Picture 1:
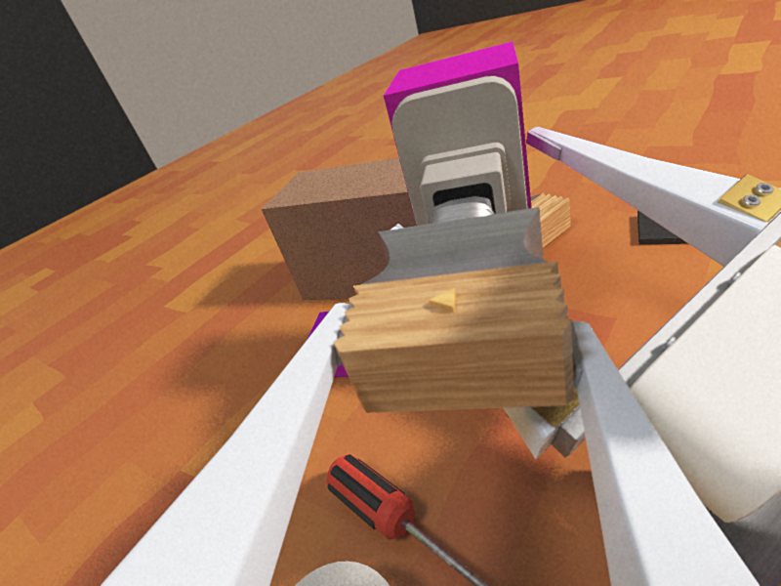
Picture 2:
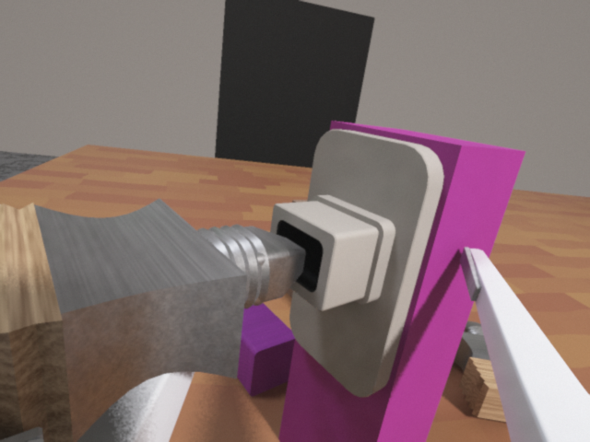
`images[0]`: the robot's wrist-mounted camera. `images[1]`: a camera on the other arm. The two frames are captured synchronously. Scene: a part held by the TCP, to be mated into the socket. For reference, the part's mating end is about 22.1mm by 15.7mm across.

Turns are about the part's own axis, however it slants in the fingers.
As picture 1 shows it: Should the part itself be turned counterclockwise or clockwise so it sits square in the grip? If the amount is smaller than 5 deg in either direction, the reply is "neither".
clockwise
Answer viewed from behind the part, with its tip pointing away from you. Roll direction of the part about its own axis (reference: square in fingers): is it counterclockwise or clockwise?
counterclockwise
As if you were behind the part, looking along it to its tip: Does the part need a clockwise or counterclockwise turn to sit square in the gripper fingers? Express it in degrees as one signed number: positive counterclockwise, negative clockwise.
-13.0
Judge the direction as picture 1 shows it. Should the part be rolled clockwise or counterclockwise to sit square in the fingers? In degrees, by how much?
13.0 deg clockwise
